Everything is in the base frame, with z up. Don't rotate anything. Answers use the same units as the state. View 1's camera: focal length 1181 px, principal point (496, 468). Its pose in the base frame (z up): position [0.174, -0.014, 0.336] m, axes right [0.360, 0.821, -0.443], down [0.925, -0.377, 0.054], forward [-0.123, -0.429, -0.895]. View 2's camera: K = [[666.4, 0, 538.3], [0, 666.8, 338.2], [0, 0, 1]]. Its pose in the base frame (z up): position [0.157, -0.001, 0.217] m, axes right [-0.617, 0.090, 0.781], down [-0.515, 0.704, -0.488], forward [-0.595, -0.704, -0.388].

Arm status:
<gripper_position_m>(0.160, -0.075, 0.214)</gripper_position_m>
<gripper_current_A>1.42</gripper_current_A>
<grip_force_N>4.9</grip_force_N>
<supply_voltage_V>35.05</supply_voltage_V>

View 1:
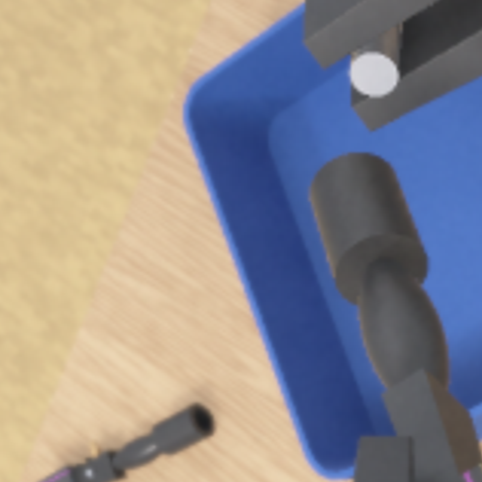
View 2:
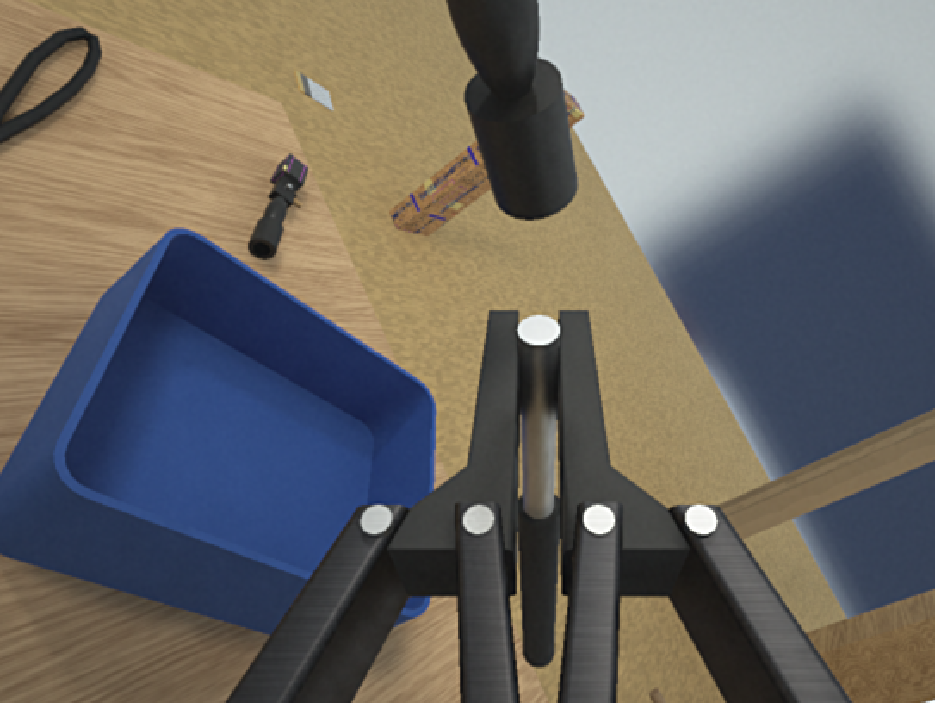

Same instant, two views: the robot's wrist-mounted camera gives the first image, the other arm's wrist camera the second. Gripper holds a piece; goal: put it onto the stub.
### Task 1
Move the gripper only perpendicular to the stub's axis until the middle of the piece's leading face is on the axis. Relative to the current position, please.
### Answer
(0.000, 0.002, 0.000)
